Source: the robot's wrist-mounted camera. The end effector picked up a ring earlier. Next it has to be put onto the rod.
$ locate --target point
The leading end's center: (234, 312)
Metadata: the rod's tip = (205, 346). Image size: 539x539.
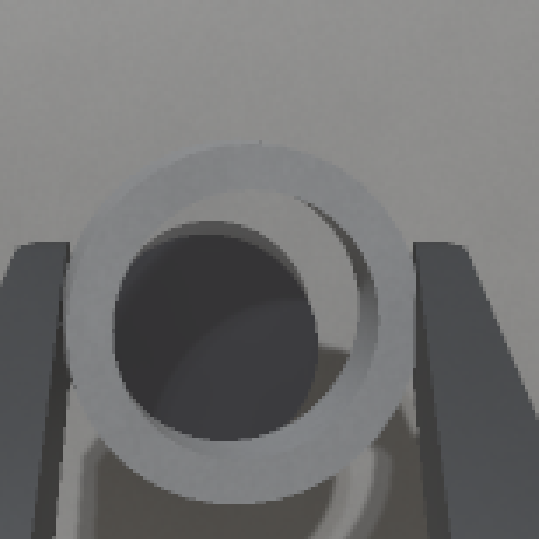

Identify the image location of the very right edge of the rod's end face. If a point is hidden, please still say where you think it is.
(318, 346)
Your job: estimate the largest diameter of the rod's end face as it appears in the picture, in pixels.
226
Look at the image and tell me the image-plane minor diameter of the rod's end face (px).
223
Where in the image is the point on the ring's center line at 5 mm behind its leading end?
(246, 323)
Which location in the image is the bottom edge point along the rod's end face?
(205, 459)
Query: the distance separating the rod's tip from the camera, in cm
13.9 cm
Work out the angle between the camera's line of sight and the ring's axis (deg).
17
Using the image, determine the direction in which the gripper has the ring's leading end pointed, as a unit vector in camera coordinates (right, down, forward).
[-0.22, -0.07, 0.97]
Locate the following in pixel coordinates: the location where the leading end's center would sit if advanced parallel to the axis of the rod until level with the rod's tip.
(234, 303)
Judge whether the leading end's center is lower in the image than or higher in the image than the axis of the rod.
higher
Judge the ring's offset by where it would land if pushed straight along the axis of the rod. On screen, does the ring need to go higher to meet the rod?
No
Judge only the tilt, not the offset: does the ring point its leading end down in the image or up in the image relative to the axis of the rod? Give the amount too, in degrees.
3 deg up
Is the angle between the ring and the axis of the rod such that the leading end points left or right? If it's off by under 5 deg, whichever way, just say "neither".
left
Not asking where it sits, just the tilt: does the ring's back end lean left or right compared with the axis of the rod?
right
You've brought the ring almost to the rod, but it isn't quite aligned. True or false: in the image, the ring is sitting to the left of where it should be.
False
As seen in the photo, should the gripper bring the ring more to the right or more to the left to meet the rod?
It should bring it more to the left.
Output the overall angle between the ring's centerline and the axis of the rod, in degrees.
14
